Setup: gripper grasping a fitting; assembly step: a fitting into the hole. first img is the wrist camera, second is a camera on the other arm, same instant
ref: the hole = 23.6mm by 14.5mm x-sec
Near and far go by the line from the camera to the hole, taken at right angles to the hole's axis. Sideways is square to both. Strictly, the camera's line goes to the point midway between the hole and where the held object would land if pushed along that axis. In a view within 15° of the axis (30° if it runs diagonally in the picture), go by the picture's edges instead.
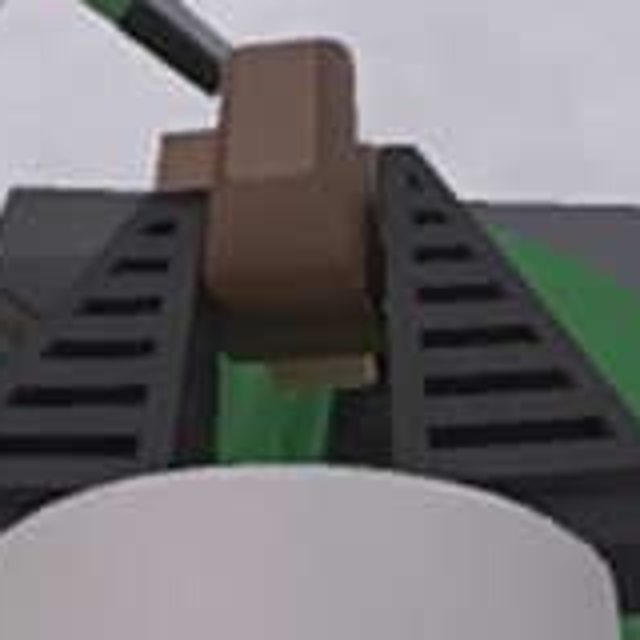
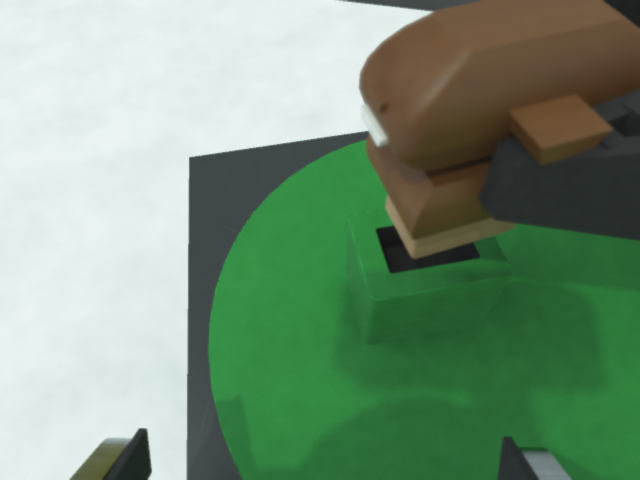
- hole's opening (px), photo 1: (376, 398)
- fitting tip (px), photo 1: (323, 325)
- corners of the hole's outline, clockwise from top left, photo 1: (340, 335), (428, 339), (416, 467), (321, 461)
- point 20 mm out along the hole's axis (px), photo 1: (367, 324)
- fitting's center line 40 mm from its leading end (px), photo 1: (277, 127)
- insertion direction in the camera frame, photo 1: [0.08, 0.70, 0.71]
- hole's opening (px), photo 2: (426, 242)
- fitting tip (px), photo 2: (447, 219)
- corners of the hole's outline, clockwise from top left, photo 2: (374, 228), (459, 214), (481, 258), (389, 274)
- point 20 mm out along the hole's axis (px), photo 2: (442, 189)
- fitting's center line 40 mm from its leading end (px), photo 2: (516, 40)
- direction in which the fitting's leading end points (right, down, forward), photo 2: [0.02, 0.56, 0.83]
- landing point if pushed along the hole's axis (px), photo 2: (431, 265)
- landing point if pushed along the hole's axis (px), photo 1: (335, 391)
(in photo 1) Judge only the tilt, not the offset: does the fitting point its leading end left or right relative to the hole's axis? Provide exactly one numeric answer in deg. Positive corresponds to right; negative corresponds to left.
2
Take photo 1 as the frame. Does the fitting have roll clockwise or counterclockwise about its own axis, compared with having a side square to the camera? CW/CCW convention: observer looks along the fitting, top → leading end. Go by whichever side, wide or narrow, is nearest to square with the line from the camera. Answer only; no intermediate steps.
clockwise
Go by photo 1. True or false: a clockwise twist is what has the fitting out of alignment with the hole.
False
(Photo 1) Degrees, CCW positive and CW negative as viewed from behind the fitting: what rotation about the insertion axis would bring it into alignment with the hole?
-7°
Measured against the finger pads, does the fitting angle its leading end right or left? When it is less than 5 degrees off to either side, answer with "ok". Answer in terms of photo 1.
ok
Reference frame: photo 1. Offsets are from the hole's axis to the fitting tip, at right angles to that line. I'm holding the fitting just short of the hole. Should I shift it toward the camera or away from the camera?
I should shift it toward the camera.
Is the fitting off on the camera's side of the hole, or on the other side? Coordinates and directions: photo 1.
the other side
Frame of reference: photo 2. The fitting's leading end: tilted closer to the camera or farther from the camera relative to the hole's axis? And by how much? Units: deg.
farther, 2 degrees
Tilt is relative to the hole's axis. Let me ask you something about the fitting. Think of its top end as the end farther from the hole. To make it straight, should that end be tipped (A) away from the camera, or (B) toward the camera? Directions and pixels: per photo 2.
A
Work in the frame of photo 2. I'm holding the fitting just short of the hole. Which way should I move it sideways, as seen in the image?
Left.
